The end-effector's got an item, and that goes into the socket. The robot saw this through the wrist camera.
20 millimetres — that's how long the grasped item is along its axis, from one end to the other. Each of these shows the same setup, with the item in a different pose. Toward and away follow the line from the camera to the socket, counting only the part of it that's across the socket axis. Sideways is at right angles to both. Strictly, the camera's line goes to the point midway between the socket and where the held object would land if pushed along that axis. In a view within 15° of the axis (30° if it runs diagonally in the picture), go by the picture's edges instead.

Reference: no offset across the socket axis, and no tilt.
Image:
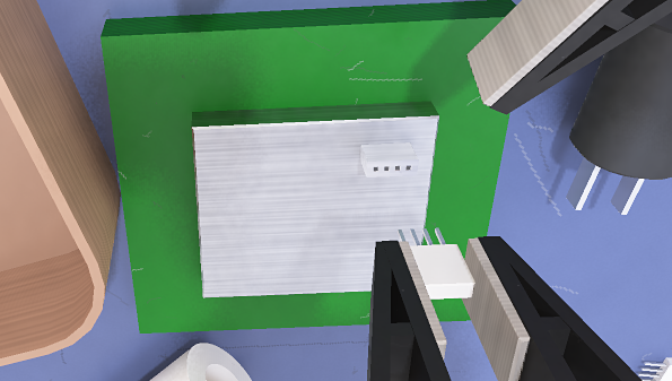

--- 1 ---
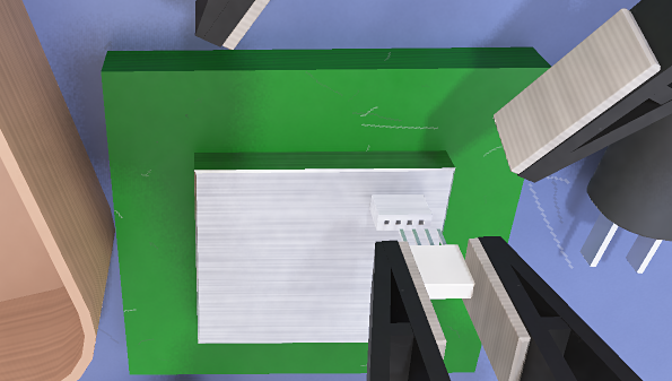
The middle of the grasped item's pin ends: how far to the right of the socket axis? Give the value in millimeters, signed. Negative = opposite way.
+2.3
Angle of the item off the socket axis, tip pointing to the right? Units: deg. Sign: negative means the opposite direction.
+1
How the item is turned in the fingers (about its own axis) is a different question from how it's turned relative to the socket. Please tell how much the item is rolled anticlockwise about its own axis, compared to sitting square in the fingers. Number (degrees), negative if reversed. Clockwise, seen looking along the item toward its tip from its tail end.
-2
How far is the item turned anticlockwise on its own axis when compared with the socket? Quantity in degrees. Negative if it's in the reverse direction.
+1
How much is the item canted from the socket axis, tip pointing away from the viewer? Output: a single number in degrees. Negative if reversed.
0
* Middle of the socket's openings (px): [404, 222]
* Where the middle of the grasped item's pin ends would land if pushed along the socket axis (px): [408, 202]
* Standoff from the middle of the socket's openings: 10.7 mm

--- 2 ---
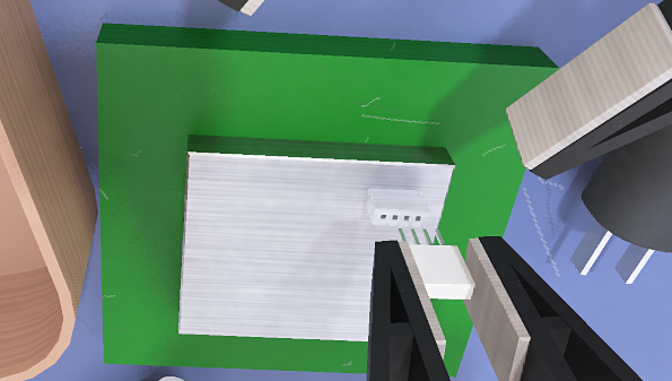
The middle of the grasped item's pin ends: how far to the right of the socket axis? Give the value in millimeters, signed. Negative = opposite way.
+2.2
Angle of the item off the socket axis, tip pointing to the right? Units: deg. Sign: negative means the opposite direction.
0
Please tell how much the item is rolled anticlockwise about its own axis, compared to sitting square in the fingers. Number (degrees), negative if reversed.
-4
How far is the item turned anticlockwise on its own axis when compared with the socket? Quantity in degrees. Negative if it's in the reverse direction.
+2
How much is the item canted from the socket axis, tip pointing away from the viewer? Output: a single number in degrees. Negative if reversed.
0
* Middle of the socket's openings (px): [401, 217]
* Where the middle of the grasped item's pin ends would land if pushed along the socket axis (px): [409, 210]
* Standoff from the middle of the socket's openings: 7.3 mm

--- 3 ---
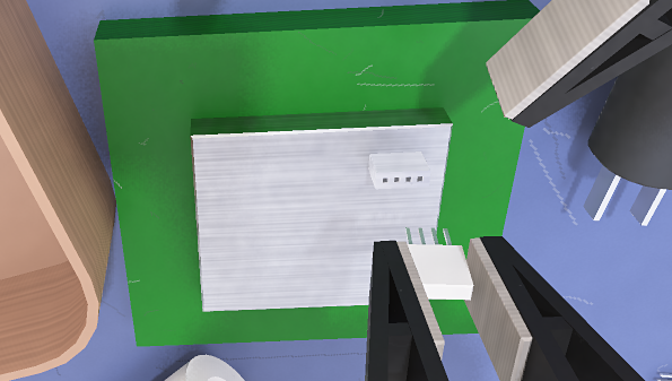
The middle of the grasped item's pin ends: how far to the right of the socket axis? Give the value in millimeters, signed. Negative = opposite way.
+0.5
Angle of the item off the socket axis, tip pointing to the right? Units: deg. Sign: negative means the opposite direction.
+6
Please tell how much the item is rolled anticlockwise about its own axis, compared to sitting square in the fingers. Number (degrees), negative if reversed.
0
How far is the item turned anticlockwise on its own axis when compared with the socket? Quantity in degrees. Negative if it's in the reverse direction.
0
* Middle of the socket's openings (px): [402, 179]
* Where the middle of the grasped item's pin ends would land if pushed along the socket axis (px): [408, 188]
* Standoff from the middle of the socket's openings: 15.6 mm
